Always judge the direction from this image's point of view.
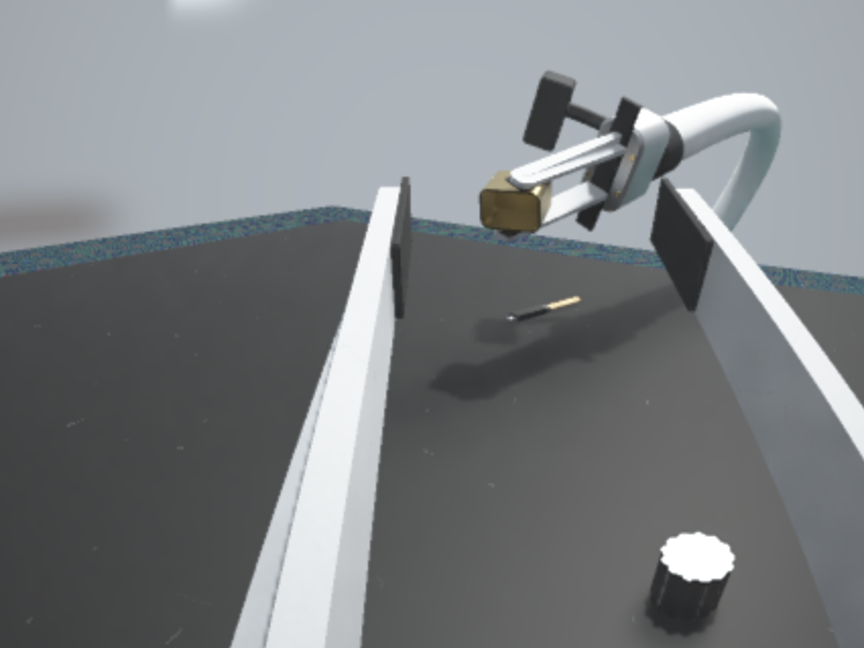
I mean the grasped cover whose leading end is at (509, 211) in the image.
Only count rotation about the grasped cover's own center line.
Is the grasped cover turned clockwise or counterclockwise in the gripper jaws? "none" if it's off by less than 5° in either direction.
counterclockwise
